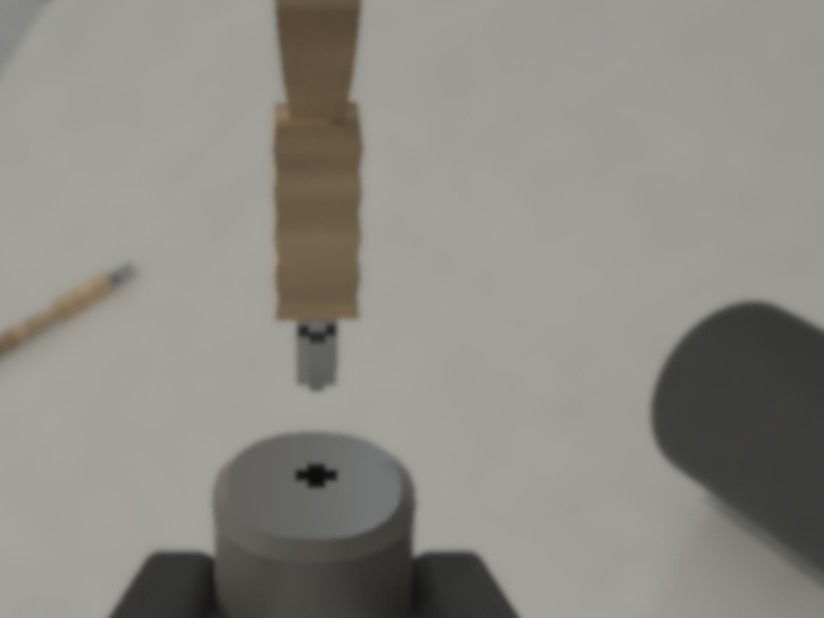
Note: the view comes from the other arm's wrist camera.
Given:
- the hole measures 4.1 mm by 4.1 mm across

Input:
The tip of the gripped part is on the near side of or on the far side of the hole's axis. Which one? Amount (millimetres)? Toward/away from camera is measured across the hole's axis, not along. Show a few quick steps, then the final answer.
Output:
Leading end at (316, 381), hole at (316, 475)
Gap along the axis ≈ 10.4 mm
Pushed straight in, it lands at (316, 472)
Its miss has a component of 3.4 px to the far side
Scale that way ≈ 6.17 px/mm
Offset = 3.4 / 6.17 = 0.6 mm
Answer: far side, 0.6 mm
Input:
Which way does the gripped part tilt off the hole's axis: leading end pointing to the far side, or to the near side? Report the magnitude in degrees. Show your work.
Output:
If it were straight, the gripped part would be seen about 57° from end-on
It's seen about 57° from end-on
Its back end leans 57 - 57 = 0°
Answer: 0°
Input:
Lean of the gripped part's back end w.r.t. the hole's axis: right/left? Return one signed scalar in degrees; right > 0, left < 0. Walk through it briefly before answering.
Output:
Leading end at (316, 381)
30 mm back along its center line: (317, 68)
If it were straight, that would be at (316, 68)
The difference has a component of 0.4 px right
At about 12.4 px/mm, that's 0.4 / 12.4 = 0.0 mm
Its back end leans asin(0.0 / 30) = 0° that way
Answer: 0
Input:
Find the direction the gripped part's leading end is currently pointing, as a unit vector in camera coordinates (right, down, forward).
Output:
[0.00, 0.78, 0.62]
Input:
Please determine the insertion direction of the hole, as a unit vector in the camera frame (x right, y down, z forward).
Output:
[0.00, 0.78, 0.62]
